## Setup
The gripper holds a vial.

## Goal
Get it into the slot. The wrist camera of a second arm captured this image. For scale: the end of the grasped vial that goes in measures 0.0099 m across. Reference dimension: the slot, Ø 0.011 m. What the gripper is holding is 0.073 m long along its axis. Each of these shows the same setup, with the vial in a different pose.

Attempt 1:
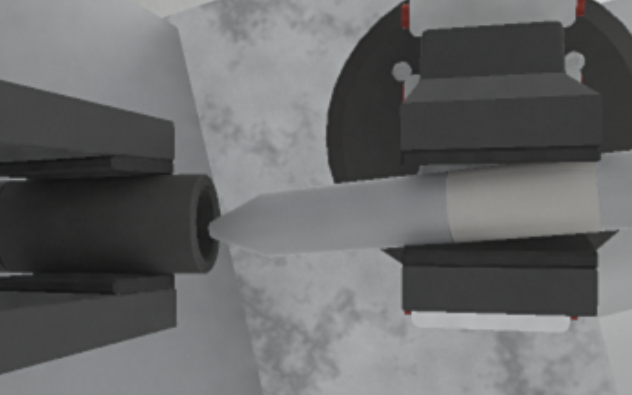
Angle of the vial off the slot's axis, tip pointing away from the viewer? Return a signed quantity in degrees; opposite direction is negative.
6
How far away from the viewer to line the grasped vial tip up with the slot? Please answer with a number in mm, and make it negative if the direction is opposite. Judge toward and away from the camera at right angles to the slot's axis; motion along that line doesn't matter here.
-1.3

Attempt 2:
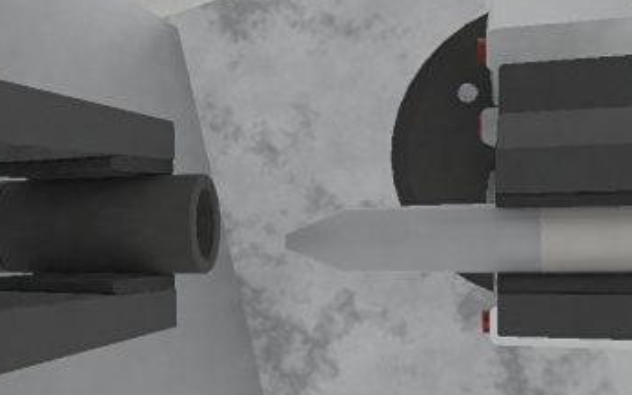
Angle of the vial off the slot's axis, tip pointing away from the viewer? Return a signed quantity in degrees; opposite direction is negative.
-2
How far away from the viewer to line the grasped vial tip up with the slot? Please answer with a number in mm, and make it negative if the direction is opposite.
-5.7

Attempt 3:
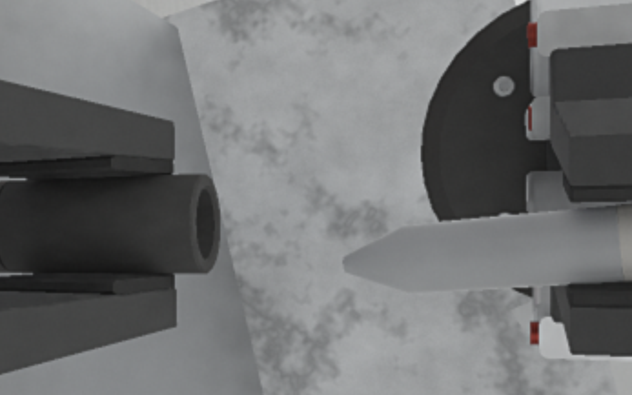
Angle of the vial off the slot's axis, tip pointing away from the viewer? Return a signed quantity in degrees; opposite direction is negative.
6
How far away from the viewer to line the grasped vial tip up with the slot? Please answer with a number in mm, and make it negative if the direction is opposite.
-1.0

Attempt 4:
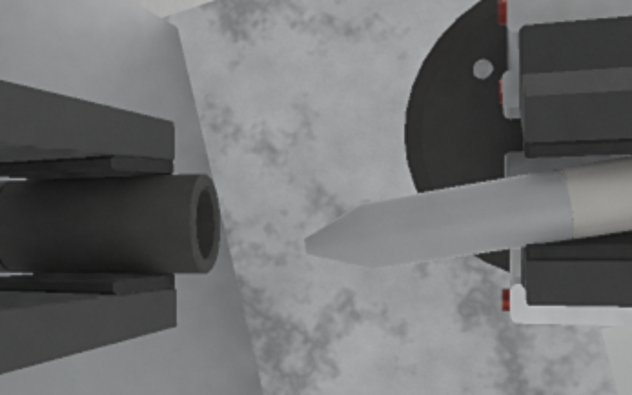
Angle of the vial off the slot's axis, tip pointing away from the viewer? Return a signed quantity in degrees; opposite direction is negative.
-6
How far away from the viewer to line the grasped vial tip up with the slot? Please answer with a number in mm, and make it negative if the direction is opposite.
-1.2
